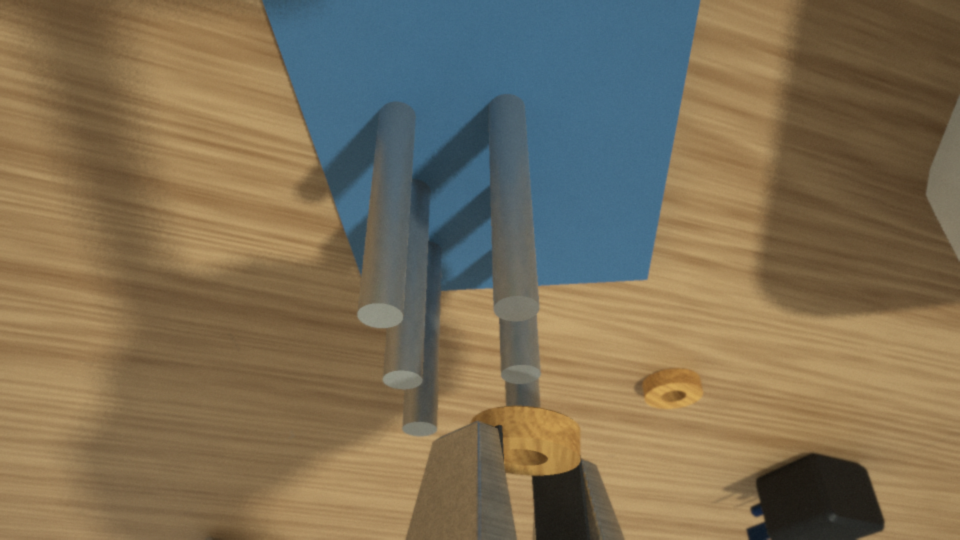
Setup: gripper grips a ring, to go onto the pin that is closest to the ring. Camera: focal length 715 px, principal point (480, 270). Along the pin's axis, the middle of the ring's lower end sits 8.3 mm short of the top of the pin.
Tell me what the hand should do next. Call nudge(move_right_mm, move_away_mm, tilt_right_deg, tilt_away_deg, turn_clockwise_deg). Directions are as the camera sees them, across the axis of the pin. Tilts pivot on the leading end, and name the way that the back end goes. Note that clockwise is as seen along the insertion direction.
nudge(-0.3, -1.8, 6, -3, 0)
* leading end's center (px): (525, 426)
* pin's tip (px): (520, 374)
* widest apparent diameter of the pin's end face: 40 px
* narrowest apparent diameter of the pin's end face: 19 px
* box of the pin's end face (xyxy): [500, 364, 540, 383]
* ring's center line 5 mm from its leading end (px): (523, 457)
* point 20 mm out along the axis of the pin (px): (526, 496)
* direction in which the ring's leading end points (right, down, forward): [0.09, -0.83, 0.54]
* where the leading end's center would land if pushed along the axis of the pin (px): (522, 379)
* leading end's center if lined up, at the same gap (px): (523, 421)
